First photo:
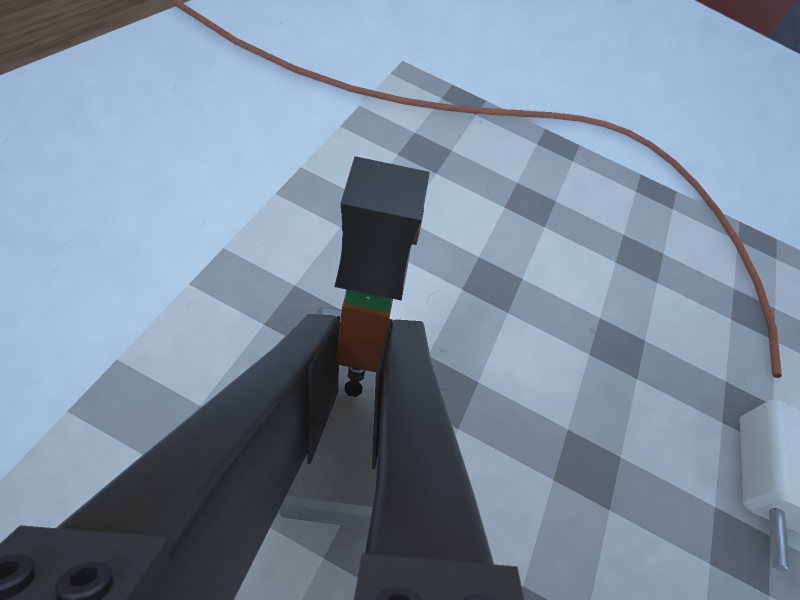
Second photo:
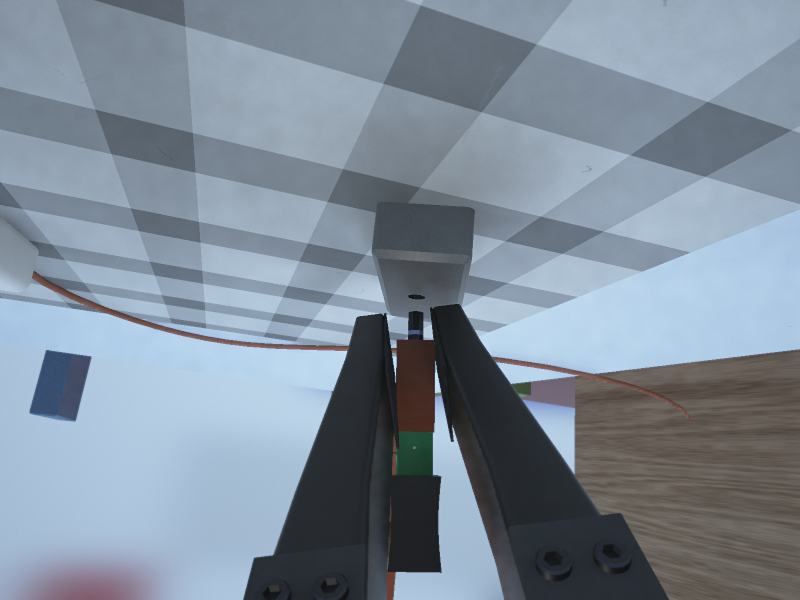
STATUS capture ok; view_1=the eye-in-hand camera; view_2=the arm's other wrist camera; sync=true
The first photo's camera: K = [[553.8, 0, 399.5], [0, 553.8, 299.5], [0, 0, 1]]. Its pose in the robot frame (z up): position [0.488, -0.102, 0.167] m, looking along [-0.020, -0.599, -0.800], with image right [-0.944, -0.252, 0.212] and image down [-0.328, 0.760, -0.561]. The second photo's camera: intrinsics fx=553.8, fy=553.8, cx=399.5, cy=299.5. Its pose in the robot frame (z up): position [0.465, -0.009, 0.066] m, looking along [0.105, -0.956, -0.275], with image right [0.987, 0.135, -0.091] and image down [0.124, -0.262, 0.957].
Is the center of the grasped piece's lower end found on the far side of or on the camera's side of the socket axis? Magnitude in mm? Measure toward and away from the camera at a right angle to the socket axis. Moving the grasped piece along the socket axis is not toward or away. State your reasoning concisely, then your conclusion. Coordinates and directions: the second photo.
The second photo: tip at (415, 313), socket at (416, 297)
The first photo: tip at (356, 374), socket at (353, 388)
Let g be the gap along the axis, d the offset away from the second photo's camera, and s the offset to the right in the second photo
s ≈ 0.3 mm
In the second photo it looks 5.2 mm out along the axis: 0.96 g + 0.28 d = 5.2
In the first photo it looks 4.0 mm out along the axis: 0.45 g + 0.89 d - 0.11 s = 4.0
Solving: g = 4.8 mm, d = 2.1 mm
Answer: far side, 2.1 mm
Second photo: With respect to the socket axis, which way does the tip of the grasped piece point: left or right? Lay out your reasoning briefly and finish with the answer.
Tip at (415, 313)
50 mm back along its center line: (414, 474)
If it were straight, that would be at (402, 474)
The difference has a component of 12.4 px right
At about 3.35 px/mm, that's 12.4 / 3.35 = 3.7 mm
Its back end leans asin(3.7 / 50) = 4° that way, so its tip points left
Answer: left
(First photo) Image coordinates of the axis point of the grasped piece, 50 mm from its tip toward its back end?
(373, 270)
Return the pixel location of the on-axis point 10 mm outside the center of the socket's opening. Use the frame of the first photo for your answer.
(358, 373)
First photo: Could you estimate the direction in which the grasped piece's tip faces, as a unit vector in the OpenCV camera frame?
[-0.14, 0.58, 0.81]
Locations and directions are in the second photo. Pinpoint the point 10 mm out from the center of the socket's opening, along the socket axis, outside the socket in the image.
(413, 327)
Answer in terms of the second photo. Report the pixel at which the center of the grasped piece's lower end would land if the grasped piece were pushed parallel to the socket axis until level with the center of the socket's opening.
(417, 298)
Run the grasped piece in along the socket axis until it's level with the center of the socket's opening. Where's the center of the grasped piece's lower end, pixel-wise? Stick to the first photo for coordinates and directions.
(353, 382)
